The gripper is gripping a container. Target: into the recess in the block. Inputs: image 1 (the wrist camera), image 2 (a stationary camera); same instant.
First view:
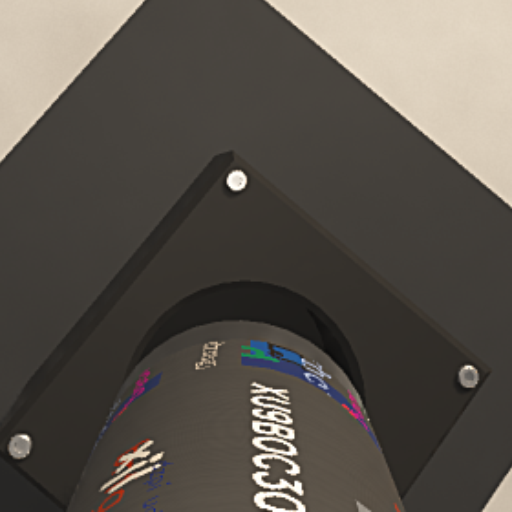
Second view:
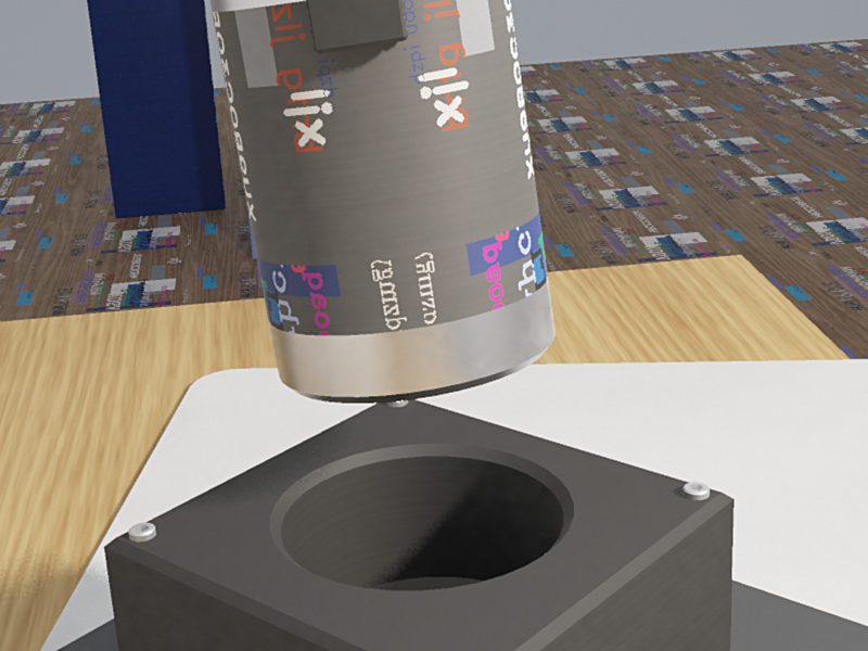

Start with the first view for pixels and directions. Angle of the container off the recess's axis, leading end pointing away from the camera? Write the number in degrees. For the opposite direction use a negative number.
-3
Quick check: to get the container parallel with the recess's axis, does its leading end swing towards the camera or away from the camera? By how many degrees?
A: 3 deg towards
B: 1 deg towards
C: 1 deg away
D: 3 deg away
D
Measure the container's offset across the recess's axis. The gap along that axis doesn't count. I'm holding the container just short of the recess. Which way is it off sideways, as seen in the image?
Left.
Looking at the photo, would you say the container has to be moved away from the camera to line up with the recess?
Yes
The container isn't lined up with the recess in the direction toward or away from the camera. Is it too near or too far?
Too near
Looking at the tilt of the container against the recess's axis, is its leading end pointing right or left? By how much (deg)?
right, 9 deg
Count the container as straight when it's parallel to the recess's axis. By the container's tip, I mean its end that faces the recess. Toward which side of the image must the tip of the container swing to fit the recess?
Left
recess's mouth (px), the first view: (244, 409)
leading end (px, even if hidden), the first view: (238, 453)
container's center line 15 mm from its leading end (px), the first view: (237, 494)
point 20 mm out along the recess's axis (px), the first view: (256, 439)
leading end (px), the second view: (418, 361)
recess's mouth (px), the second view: (421, 510)
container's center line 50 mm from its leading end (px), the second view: (377, 104)
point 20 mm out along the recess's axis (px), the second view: (416, 418)
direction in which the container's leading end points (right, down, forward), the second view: [0.15, 0.96, 0.24]
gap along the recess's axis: 29.7 mm
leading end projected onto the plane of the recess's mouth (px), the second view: (426, 498)
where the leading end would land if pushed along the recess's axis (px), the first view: (223, 406)
